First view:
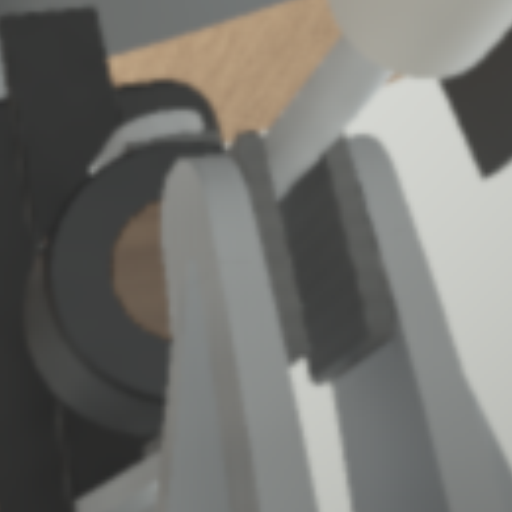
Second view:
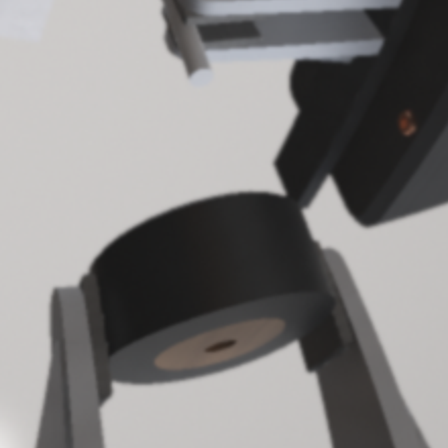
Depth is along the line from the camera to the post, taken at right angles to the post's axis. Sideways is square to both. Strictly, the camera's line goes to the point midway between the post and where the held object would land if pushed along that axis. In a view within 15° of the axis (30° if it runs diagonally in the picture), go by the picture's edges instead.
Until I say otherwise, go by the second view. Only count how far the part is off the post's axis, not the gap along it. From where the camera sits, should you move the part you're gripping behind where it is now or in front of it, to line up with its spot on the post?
In front
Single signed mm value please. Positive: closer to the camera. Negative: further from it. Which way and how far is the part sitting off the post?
-5.2
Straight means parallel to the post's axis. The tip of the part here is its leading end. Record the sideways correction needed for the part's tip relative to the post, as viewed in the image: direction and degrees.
Right, 2°
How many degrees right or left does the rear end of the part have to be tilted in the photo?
2° left.
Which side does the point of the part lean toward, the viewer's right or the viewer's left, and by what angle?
The viewer's left, 2°
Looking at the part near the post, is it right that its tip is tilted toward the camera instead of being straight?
Yes
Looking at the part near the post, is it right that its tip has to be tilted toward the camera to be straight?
No
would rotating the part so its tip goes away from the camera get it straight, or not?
yes
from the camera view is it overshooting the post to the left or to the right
to the left
